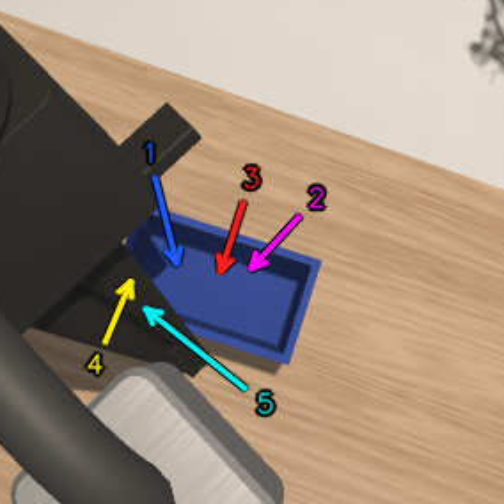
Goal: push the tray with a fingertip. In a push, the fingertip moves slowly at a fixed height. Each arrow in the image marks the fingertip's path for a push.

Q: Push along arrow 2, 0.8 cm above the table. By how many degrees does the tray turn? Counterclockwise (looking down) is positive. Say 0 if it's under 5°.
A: -13
